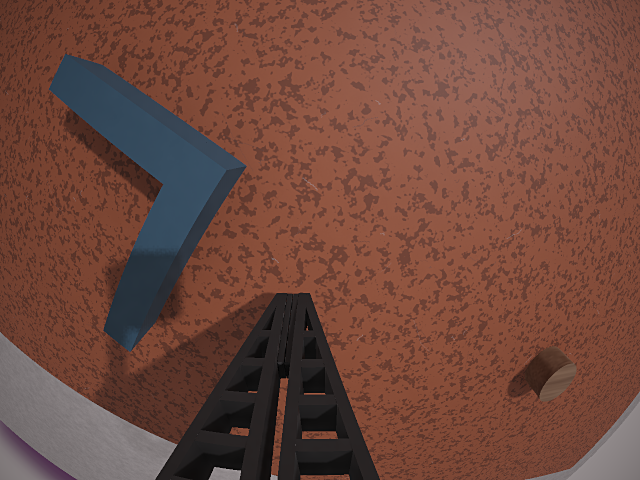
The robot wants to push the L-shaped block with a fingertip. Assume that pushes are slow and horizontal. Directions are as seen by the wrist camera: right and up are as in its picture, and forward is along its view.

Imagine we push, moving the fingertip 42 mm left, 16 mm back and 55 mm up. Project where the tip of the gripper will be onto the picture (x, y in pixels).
(186, 167)

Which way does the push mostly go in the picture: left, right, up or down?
up

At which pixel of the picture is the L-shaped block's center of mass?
(142, 191)

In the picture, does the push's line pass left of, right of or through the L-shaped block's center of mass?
Right of it

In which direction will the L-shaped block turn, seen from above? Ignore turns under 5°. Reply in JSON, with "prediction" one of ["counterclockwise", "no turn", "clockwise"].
{"prediction": "counterclockwise"}

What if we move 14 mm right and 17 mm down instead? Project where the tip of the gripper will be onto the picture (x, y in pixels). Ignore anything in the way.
(327, 339)
